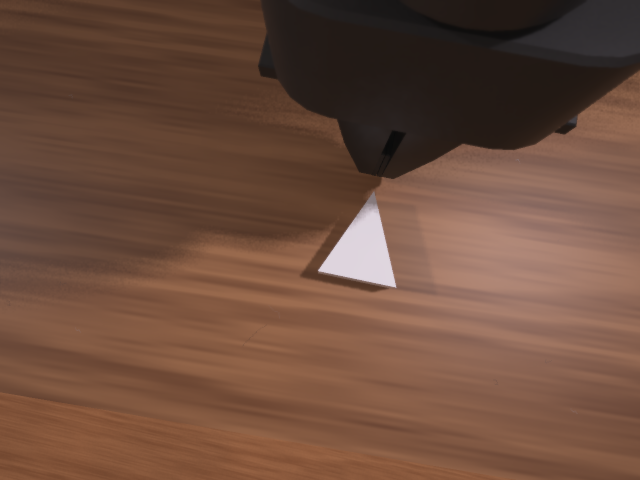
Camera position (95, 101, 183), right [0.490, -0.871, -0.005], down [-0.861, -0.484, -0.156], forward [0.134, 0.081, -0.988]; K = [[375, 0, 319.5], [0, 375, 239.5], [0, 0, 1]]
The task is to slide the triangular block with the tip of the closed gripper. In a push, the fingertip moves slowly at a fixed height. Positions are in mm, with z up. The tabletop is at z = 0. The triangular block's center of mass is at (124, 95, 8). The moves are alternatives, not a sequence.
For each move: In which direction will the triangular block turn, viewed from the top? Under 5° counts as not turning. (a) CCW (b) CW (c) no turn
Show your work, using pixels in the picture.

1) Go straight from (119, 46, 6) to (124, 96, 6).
Center of mass: (361, 251)
Path: (449, 312) to (359, 251)
The line of the push goes through the center of mass.
The fingertip meets that side 46° from head-on, so it slides along it, and the force ends up left of the center of mass.
That turns it clockwise.
Answer: b

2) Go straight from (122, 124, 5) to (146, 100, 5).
Center of mass: (361, 251)
Path: (307, 226) to (373, 209)
Looking along the push, its line passes 18 mm left of the center of mass.
Pushing on the left turns it clockwise.
Answer: b

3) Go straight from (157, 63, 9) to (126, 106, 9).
Center of mass: (361, 251)
Path: (455, 223) to (343, 237)
Looking along the push, its line passes 7 mm right of the center of mass.
Pushing on the right turns it counterclockwise.
Answer: a

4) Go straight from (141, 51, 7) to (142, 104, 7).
Center of mass: (361, 251)
Path: (462, 266) to (364, 210)
Looking along the push, its line passes 18 mm right of the center of mass.
Pushing on the right turns it counterclockwise.
Answer: a

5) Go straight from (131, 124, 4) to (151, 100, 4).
Center of mass: (361, 251)
Path: (315, 211) to (378, 199)
Looking along the push, its line passes 24 mm left of the center of mass.
Pushing on the left turns it clockwise.
Answer: b

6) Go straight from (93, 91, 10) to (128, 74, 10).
Center of mass: (361, 251)
Path: (337, 315) to (407, 266)
Looking along the push, its line passes 18 mm right of the center of mass.
Pushing on the right turns it counterclockwise.
Answer: a
